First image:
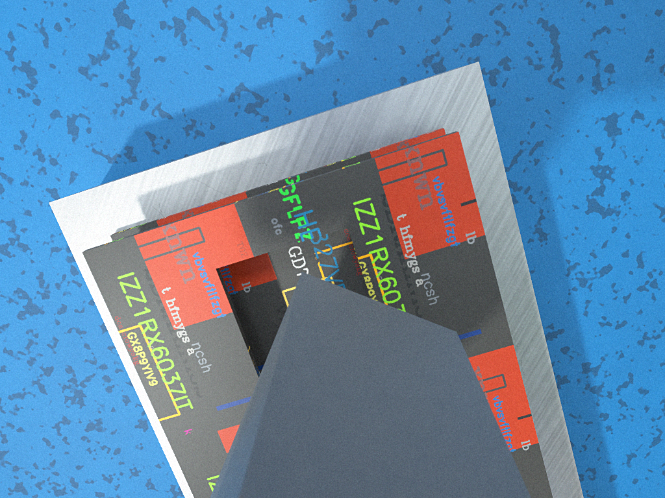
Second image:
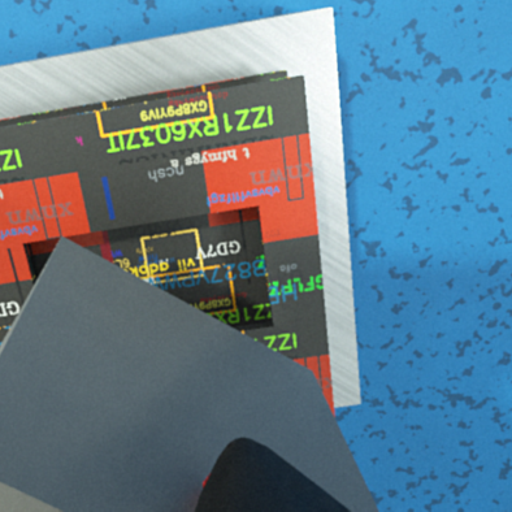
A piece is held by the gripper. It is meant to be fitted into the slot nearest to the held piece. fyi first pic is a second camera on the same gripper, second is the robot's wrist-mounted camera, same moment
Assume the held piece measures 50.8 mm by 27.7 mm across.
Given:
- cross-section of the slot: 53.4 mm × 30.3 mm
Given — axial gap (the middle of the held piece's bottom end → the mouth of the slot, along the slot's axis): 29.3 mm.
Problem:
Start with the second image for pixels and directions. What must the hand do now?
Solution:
Roll the piece 40° counterclockwise, as seen from its back end. Move the piece 1.5 mm towards the camera. Then slide it straight in.
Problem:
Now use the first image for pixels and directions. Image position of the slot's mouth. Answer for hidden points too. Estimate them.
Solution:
(319, 355)
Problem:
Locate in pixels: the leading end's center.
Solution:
(323, 426)
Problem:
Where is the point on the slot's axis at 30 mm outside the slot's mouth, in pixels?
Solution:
(315, 431)
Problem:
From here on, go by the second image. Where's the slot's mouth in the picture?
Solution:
(150, 285)
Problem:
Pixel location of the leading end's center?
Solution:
(151, 365)
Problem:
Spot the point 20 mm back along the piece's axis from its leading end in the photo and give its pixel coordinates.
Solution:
(149, 442)
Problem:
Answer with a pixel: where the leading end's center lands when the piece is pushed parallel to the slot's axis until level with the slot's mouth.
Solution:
(152, 291)
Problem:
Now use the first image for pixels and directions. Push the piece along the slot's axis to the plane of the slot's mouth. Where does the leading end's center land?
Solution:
(326, 353)
